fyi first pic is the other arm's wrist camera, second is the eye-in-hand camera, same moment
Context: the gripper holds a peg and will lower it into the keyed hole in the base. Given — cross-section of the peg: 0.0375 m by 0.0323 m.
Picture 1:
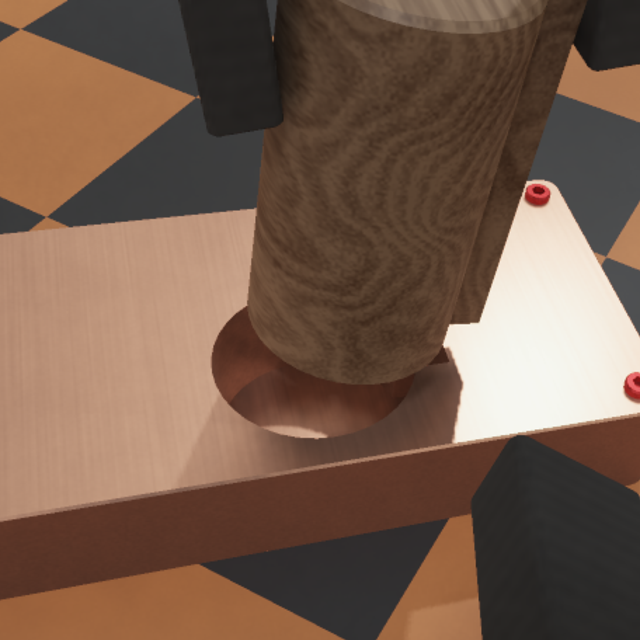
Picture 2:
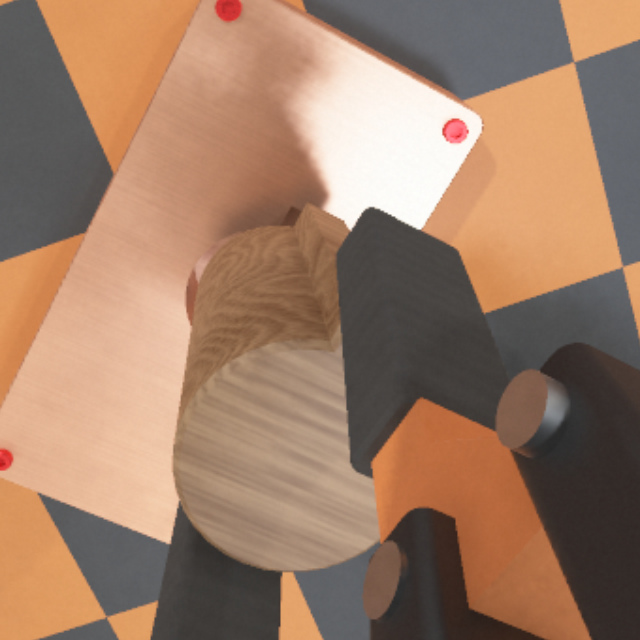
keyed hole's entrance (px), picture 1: (314, 358)
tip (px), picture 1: (347, 314)
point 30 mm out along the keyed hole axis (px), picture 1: (315, 217)
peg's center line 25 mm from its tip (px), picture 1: (373, 188)
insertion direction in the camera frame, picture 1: [-0.09, 0.64, 0.76]
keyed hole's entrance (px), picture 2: (263, 301)
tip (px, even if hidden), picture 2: (275, 300)
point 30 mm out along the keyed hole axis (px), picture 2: (261, 376)
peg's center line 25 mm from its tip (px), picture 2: (283, 351)
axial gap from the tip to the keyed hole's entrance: 0.009 m
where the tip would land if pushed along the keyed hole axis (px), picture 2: (275, 281)
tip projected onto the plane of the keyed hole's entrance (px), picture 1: (346, 354)

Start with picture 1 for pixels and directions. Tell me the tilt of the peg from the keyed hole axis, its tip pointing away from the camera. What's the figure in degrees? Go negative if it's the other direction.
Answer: -2

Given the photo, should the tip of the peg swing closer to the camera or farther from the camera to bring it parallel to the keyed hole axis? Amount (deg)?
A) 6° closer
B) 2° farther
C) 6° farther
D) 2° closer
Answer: B

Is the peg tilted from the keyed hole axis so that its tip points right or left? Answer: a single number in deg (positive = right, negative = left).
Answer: -7

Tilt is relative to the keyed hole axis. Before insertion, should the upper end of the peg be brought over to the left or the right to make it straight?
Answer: left

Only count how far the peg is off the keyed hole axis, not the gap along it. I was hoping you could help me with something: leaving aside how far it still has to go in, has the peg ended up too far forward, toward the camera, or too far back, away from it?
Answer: back

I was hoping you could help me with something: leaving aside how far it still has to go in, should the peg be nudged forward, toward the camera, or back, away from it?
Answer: forward

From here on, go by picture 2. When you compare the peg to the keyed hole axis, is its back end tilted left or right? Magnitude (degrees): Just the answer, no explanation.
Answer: 3° right

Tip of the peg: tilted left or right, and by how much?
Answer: Left by 3°
